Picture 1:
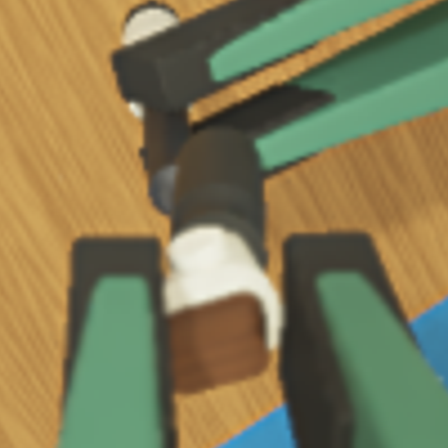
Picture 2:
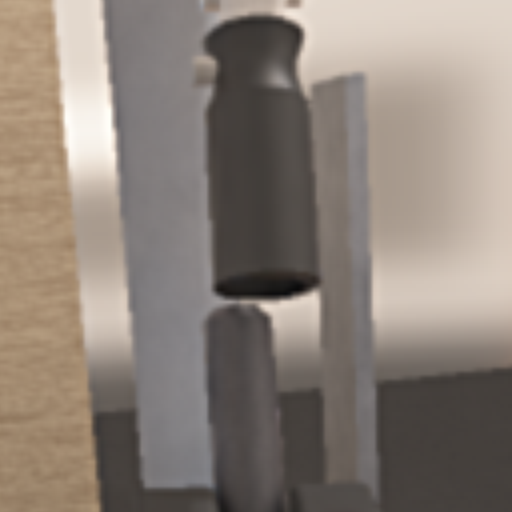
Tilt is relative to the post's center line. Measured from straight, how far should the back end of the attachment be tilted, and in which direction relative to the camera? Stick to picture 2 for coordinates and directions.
6°, toward the camera
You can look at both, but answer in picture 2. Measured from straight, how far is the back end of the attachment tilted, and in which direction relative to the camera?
6°, away from the camera
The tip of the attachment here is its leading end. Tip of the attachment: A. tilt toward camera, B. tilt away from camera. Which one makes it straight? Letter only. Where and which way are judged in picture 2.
B
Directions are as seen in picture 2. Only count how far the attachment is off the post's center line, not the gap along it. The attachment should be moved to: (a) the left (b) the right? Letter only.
a
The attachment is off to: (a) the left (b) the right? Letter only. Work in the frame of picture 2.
b
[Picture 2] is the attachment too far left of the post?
no
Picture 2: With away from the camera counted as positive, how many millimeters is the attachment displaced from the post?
-7.3 mm
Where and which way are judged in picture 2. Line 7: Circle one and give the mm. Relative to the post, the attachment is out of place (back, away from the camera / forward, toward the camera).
Forward, toward the camera, 7.3 mm
